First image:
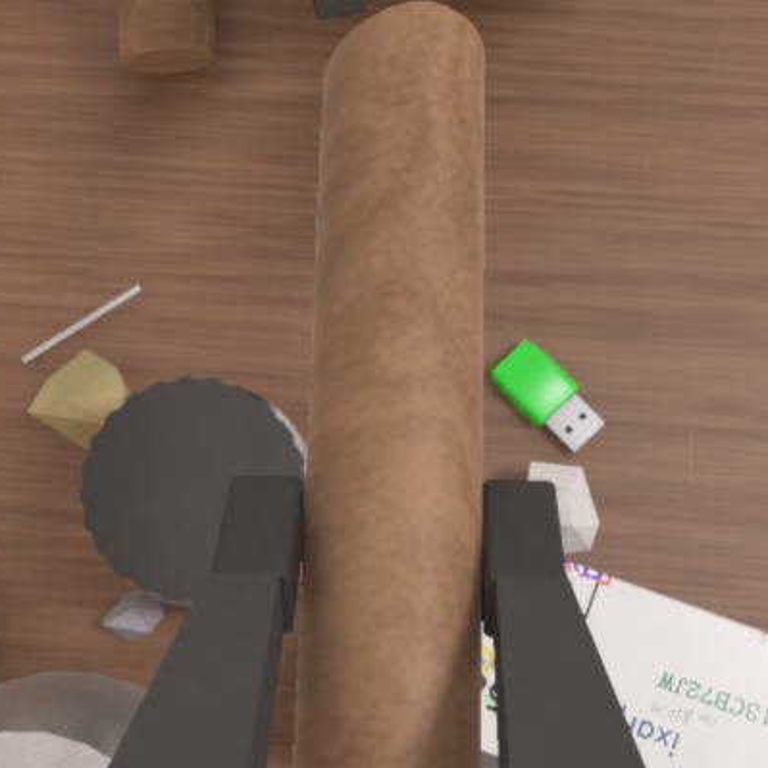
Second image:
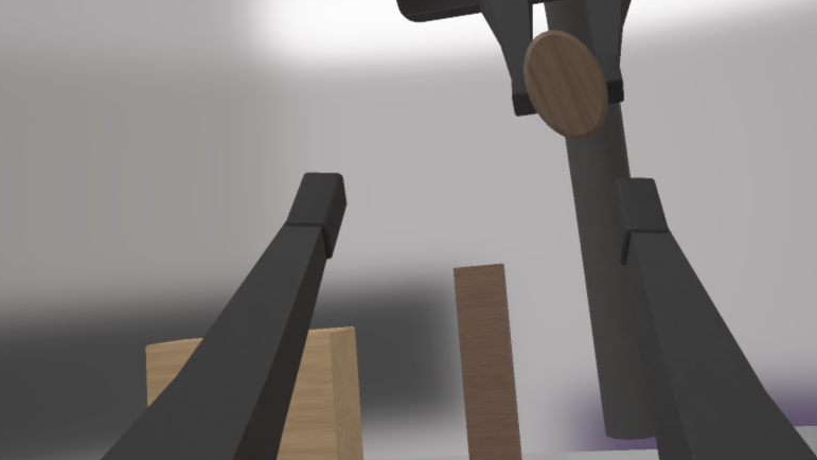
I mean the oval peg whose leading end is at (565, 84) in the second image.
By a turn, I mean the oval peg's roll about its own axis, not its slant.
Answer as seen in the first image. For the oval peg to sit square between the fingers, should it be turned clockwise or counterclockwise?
Counterclockwise

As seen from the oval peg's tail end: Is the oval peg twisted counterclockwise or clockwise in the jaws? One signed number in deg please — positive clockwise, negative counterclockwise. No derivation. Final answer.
17

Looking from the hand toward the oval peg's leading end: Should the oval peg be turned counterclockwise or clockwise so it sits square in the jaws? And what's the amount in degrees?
17° counterclockwise

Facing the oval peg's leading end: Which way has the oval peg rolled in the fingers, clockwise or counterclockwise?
Counterclockwise
